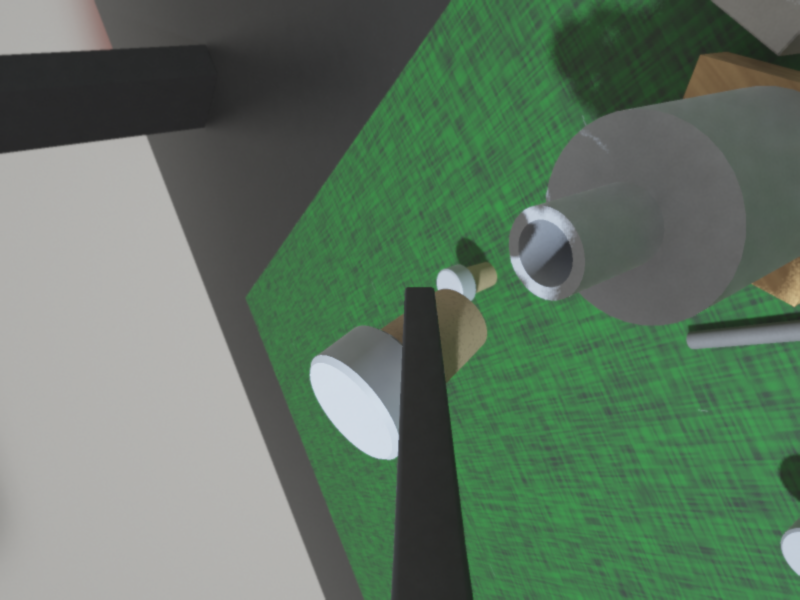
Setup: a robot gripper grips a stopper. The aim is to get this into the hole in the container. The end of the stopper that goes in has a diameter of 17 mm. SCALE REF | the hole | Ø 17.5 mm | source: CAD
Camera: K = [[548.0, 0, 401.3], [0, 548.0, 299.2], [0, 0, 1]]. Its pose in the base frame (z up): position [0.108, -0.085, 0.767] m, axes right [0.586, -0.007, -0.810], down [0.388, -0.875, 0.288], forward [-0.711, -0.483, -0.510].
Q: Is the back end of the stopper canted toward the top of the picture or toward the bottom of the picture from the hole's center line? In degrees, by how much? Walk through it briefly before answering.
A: Tip at (458, 319)
30 mm back along its center line: (359, 403)
If it were straight, that would be at (337, 367)
The difference has a component of 40.5 px toward the bottom of the picture
At about 5.32 px/mm, that's 40.5 / 5.32 = 7.6 mm
Its back end leans asin(7.6 / 30) = 15° that way, so its tip points toward the top of the picture
Answer: Down, 15°

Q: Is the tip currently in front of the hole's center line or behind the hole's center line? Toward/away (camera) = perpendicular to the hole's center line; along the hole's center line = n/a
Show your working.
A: Tip at (458, 319), hole at (544, 253)
Gap along the axis ≈ 32.6 mm
Pushed straight in, it lands at (557, 278)
Its miss has a component of 3.5 px toward the viewer
Scale that way ≈ 3.01 px/mm
Offset = 3.5 / 3.01 = 1.2 mm
Answer: In front

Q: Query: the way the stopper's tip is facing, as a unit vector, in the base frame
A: [-0.18, 0.18, -0.97]

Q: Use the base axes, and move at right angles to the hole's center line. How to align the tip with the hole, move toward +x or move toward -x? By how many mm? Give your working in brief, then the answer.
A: Move toward the bottom of the picture ≈ -7.0 mm, along [0.60, -0.80, 0.00]
Move away from the viewer ≈ 1.2 mm, along [-0.80, -0.60, 0.00]
x: -7.0 × 0.6 + 1.2 × -0.8 = -5.2 mm
Answer: -x, 5.2 mm

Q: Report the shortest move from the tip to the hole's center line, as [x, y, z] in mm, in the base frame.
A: [-5.1, 4.9, 0.0]

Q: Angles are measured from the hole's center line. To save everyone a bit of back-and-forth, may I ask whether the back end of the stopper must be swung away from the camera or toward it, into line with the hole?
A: Away

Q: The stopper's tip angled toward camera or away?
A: away
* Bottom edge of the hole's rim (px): (557, 286)
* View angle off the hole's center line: 44°
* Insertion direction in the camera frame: [0.81, -0.29, 0.51]
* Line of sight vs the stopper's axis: 54°
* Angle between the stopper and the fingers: 42°
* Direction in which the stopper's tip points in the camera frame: [0.67, -0.51, 0.54]
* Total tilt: 15°
